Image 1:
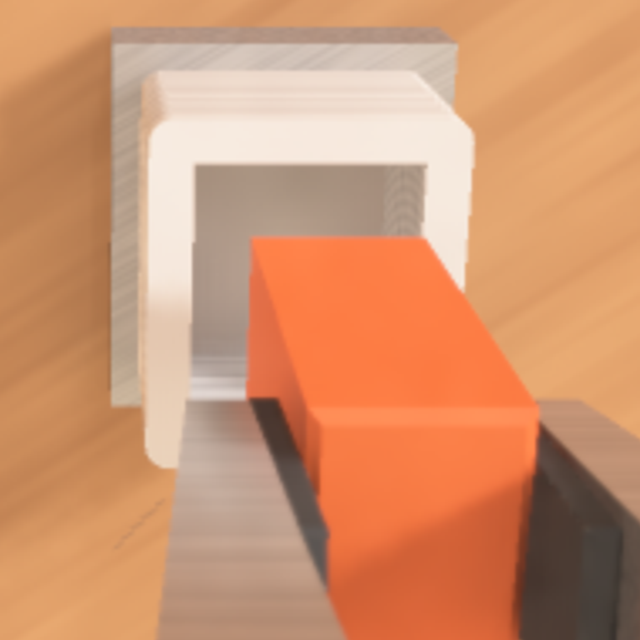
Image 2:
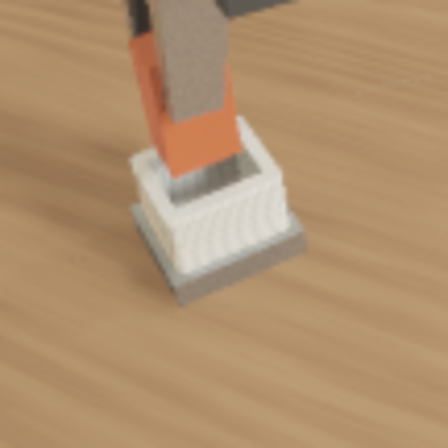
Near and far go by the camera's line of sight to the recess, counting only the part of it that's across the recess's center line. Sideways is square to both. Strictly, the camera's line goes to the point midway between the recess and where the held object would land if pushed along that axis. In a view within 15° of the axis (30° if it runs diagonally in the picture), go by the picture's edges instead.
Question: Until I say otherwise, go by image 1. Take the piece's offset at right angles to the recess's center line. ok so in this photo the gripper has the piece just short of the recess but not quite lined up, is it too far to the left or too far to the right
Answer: too far to the right
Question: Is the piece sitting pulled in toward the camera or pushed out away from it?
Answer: Pushed out away from the camera, 1.6 mm.
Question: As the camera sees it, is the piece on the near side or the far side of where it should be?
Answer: the far side
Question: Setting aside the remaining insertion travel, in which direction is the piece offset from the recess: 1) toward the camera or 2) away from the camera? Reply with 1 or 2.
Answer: 2
